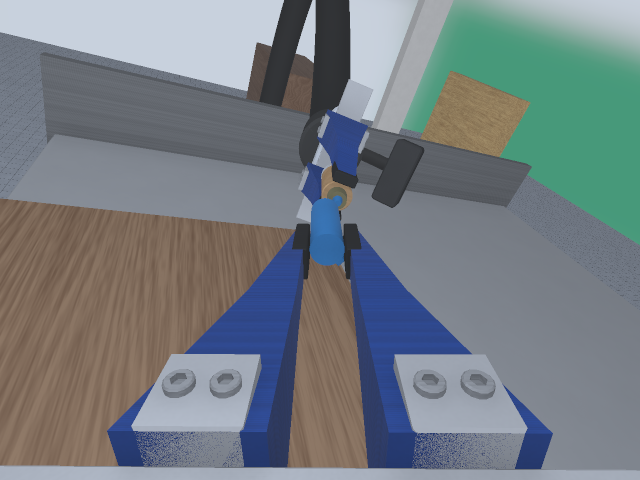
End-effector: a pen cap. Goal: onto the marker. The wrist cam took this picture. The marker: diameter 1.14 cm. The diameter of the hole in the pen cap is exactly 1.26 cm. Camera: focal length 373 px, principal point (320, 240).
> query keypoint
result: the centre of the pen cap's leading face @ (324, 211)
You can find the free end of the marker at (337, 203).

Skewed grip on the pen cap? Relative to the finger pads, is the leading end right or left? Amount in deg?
1° left

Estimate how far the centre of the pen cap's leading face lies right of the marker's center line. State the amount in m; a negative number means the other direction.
-0.007

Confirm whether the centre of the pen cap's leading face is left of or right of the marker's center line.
left

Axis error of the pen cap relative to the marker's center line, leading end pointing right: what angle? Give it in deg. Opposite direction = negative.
-1

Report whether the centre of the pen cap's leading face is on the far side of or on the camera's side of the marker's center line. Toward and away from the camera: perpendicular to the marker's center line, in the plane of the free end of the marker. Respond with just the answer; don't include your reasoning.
far side

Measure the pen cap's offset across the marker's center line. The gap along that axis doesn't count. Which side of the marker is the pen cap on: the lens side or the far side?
the far side
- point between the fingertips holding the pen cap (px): (326, 237)
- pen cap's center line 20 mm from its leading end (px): (325, 224)
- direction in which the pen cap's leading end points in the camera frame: [-0.01, -0.40, 0.91]
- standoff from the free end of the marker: 0.001 m
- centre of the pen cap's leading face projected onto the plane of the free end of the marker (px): (324, 210)
